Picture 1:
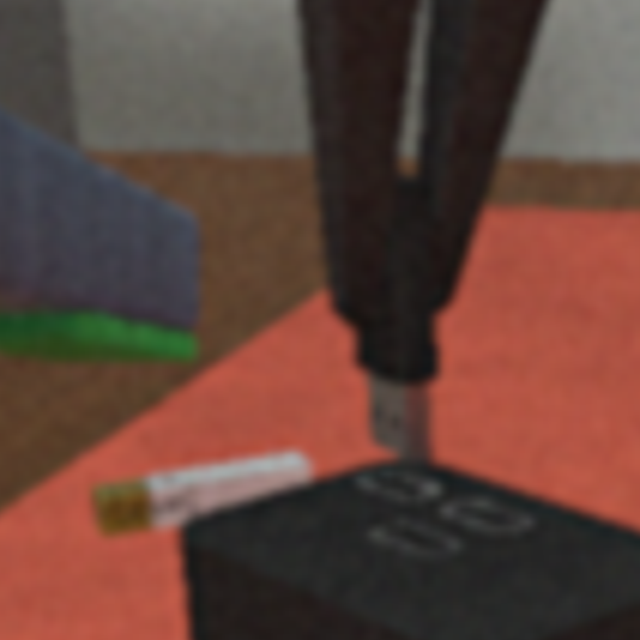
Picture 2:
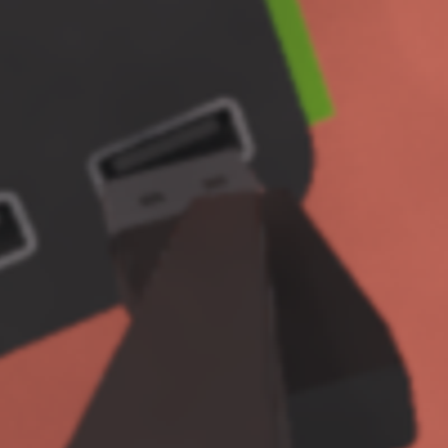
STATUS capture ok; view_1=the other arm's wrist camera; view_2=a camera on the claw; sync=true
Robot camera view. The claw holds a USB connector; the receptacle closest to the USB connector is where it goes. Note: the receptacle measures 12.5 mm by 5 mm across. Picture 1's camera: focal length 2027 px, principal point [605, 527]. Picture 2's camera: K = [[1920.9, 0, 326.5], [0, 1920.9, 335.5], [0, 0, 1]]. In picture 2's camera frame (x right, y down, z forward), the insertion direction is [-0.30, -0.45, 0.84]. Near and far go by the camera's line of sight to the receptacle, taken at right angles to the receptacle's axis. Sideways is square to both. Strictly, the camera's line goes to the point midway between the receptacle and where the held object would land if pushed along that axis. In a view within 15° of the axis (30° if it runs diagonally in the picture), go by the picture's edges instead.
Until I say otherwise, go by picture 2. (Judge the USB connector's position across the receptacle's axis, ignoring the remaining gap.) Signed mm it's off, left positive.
1 mm
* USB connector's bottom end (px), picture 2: [172, 188]
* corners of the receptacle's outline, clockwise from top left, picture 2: [94, 160], [228, 104], [246, 153], [114, 209]
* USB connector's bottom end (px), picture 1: [401, 450]
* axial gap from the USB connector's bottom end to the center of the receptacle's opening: 6 mm

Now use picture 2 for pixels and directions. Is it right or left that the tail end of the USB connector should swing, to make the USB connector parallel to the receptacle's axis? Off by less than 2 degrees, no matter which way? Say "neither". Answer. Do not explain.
neither

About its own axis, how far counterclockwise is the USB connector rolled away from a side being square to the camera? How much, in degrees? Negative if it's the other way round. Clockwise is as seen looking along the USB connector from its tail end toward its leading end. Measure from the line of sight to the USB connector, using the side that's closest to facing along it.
-18
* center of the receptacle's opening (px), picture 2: [171, 157]
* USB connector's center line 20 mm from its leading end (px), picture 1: [394, 322]
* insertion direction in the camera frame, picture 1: [0.02, 0.94, 0.35]

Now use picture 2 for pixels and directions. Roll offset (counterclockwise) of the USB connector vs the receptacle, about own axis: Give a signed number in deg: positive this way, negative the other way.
-9

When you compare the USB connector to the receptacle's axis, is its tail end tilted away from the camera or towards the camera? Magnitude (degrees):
0 degrees
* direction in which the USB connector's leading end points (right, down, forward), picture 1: [0.02, 0.94, 0.35]
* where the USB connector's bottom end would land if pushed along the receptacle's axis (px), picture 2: [156, 162]
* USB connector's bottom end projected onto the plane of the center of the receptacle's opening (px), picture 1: [403, 487]
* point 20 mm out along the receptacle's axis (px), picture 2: [230, 252]
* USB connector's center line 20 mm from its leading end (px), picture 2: [233, 291]
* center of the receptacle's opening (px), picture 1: [398, 485]
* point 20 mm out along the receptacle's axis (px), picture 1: [391, 358]

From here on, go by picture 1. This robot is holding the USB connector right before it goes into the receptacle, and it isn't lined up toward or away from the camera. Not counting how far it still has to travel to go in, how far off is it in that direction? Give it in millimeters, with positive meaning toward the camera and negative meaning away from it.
+1 mm

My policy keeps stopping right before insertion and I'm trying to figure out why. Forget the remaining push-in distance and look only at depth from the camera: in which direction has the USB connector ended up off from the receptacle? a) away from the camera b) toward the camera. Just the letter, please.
b

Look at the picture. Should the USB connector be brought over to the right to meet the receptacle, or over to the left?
left
